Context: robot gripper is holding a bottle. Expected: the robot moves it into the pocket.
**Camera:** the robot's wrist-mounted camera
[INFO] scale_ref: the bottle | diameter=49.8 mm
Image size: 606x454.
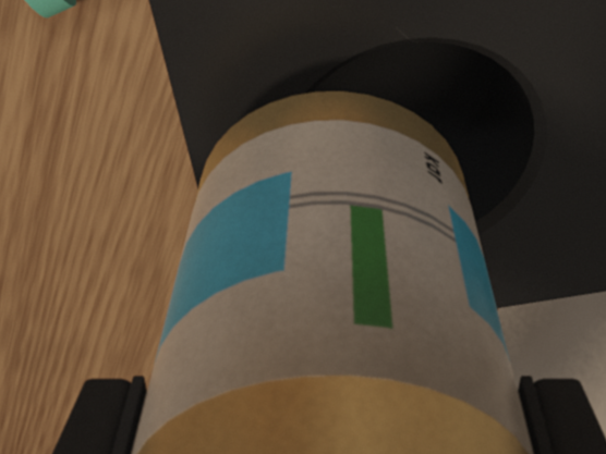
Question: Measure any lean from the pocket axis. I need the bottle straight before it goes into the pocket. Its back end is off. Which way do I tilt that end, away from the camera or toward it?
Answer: Away from the camera.
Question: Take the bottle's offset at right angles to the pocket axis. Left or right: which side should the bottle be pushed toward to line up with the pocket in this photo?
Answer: right
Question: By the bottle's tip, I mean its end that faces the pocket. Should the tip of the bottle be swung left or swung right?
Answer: It should be swung left.
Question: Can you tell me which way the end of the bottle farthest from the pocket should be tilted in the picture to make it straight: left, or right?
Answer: Right
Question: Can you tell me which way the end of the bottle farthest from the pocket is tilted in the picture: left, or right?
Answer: Left
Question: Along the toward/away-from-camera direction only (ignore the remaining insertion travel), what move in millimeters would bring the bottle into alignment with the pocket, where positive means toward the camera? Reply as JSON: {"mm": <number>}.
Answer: {"mm": -5.8}
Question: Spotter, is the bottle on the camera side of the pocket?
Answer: Yes
